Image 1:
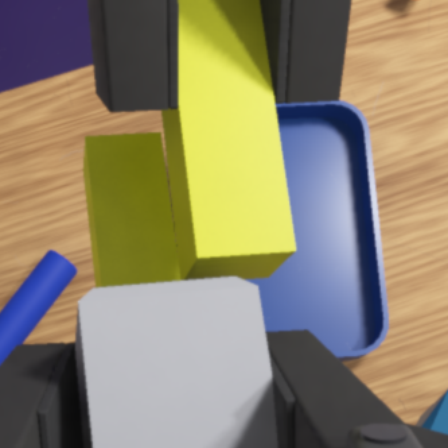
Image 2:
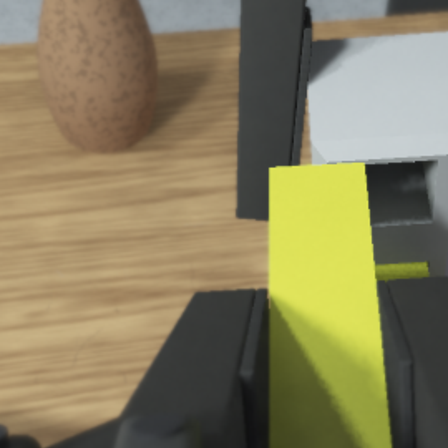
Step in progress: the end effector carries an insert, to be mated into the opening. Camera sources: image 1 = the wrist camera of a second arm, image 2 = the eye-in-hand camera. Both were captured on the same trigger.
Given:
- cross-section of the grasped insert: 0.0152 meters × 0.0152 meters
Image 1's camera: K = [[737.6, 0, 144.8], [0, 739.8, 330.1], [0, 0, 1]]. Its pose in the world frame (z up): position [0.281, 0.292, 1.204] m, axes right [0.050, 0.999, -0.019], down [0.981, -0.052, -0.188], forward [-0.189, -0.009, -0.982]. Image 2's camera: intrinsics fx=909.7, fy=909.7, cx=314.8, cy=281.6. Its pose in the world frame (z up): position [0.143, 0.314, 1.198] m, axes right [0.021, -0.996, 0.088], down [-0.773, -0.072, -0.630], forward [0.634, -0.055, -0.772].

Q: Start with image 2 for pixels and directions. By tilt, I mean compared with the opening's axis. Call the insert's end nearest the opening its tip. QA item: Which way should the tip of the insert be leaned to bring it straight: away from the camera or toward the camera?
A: The tip should be leaned 2° toward the camera.

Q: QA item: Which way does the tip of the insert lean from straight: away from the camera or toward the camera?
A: The tip leans 2° away from the camera.

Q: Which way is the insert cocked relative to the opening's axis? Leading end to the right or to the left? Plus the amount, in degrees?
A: right, 1°

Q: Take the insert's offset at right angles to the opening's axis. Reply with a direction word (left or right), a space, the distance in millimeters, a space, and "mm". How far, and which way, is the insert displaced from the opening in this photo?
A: left 11.9 mm

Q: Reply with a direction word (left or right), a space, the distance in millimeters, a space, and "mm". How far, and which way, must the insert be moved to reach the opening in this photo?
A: right 11.9 mm

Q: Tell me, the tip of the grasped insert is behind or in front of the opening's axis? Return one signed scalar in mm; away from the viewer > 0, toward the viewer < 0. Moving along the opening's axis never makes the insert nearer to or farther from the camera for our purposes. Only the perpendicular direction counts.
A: -4.3

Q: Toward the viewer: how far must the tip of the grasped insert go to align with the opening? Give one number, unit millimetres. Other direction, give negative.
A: -4.3
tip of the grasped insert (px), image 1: (235,268)
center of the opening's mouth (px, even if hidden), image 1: (160,298)
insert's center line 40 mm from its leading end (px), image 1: (206,41)
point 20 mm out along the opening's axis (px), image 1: (145,183)
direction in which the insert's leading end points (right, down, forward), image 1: [0.10, 0.98, -0.19]
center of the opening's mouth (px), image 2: (389,195)
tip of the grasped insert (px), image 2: (318,198)
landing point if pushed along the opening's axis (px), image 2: (318,185)
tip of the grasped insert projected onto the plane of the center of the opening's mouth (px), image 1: (238,285)
